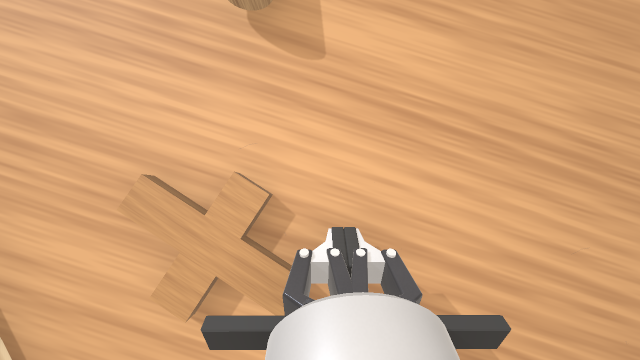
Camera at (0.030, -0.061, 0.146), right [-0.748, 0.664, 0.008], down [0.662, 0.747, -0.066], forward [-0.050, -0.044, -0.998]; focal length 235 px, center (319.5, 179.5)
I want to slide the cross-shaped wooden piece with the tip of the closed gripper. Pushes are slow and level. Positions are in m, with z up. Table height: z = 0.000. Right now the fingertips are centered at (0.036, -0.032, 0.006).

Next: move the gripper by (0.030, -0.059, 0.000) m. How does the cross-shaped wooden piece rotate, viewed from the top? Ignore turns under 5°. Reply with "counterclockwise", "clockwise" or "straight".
counterclockwise

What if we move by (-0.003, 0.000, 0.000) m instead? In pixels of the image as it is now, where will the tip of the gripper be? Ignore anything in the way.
(346, 235)

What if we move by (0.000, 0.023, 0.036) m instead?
(387, 295)
